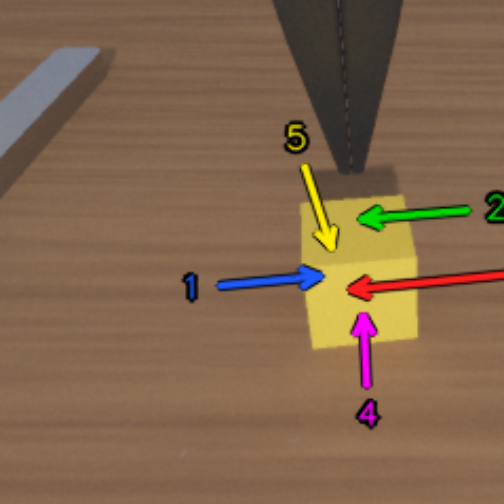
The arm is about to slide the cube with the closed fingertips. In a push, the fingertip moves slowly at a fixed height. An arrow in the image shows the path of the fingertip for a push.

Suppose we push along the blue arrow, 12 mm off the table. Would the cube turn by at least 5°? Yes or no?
No
